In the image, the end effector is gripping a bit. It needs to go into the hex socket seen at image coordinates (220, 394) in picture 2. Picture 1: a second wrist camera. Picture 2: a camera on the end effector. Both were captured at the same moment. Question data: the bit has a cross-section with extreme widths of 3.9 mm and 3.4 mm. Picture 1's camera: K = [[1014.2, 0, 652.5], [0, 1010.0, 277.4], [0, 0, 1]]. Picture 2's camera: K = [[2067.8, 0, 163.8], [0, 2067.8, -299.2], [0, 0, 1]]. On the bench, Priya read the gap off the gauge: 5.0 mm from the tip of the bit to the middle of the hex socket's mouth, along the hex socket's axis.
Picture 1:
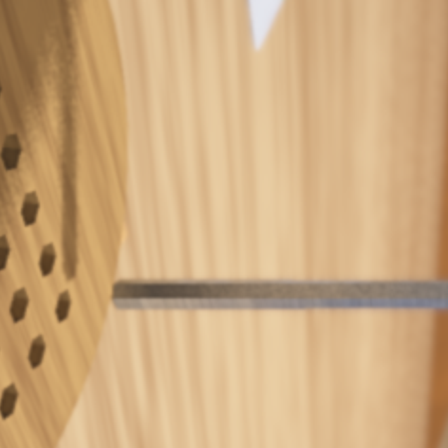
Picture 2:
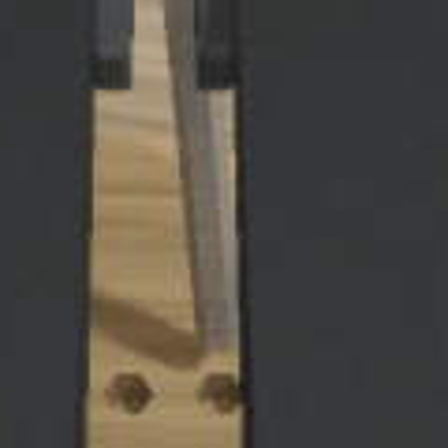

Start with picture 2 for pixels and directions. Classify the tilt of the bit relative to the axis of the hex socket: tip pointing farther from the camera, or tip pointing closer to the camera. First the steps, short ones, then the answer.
If it were straight, the bit would be seen about 28° from end-on
It's seen about 34° from end-on
Its back end leans 34 - 28 = 6° farther from the camera, so its tip points closer to the camera
Answer: closer
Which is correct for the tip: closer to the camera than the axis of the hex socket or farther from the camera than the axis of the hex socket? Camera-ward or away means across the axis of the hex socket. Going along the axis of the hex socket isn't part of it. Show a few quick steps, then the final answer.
Picture 2: tip at (219, 335), hex socket at (220, 394)
Picture 1: tip at (116, 294), hex socket at (63, 306)
Let g be the gap along the axis, d the offset away from picture 2's camera, and s the offset to the right in picture 2
s ≈ -0.3 mm
In picture 2 it looks 4.7 mm out along the axis: 0.45 g + 0.89 d = 4.7
In picture 1 it looks 5.3 mm out along the axis: 0.92 g + 0.27 d + 0.28 s = 5.3
Solving: g = 5.1 mm, d = 2.7 mm
Answer: farther
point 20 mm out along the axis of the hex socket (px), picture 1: (238, 325)
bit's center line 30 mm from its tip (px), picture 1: (372, 294)
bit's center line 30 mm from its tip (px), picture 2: (198, 99)
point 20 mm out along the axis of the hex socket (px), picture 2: (225, 271)
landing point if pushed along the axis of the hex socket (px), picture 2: (218, 364)
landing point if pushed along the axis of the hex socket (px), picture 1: (72, 289)
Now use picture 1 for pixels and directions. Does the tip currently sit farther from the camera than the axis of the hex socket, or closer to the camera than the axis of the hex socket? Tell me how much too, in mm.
farther, 1.7 mm
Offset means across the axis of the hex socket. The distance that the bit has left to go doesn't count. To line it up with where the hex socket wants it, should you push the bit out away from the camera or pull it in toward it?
Pull in
